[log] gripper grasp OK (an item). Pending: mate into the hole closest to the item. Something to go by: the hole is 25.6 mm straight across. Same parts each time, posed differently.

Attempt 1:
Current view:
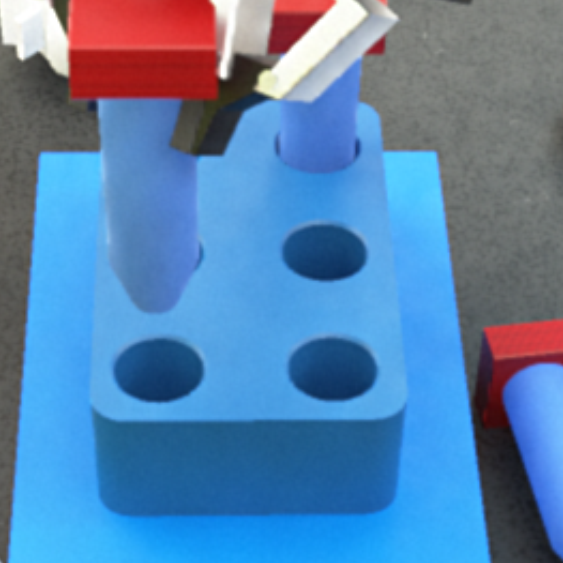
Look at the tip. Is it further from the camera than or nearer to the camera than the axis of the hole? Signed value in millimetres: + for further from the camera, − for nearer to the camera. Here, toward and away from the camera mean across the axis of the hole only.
2.5
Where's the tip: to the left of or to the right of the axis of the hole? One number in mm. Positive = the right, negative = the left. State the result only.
-0.1
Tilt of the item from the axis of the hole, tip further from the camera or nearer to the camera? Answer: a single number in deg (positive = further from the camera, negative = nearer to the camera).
0
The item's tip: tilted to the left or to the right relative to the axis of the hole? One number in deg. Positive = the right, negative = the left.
0
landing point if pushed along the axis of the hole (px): [158, 361]
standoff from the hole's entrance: 24.3 mm

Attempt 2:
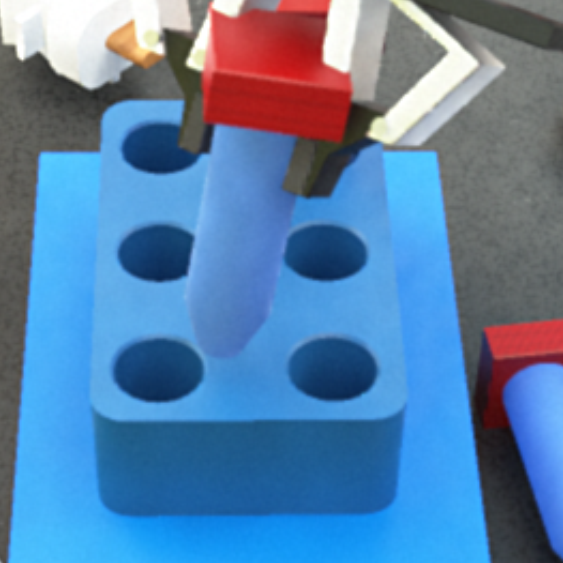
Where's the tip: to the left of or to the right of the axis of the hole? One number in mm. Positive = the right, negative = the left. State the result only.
17.0
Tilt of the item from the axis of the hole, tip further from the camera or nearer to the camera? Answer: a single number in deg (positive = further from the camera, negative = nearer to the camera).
-7
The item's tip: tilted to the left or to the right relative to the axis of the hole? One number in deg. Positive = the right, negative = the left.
-10
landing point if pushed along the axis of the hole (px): [219, 366]
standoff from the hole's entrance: 8.7 mm
